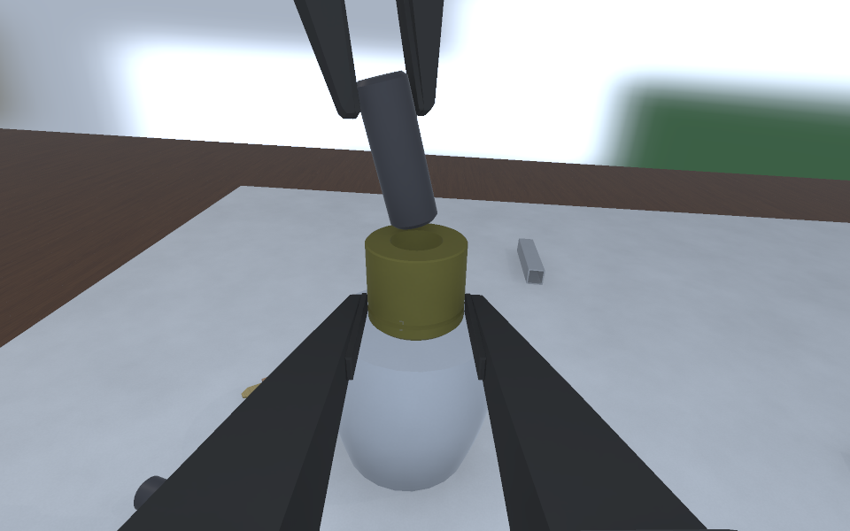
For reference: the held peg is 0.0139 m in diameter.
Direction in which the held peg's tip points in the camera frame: [0.21, 0.88, 0.43]
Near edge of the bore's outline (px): (416, 250)
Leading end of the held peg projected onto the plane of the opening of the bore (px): (414, 225)

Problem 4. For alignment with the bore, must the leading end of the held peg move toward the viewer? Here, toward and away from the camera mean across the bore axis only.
Yes

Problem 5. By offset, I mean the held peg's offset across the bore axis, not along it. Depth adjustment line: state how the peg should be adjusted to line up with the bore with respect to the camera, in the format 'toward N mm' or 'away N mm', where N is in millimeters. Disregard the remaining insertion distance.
toward 10.6 mm
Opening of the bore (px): (416, 239)

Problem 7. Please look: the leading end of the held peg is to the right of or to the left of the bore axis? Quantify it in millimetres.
Left, 0.5 mm

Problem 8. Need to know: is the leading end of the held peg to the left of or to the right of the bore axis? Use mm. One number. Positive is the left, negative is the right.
0.5
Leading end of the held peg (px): (414, 221)
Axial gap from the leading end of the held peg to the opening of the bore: 1.4 mm

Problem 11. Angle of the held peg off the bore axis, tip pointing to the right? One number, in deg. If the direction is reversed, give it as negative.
13

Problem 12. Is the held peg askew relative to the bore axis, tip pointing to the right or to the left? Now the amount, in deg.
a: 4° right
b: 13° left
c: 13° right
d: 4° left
c
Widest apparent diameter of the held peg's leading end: 39 px
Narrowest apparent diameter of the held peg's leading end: 13 px

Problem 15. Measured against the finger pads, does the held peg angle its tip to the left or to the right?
Right
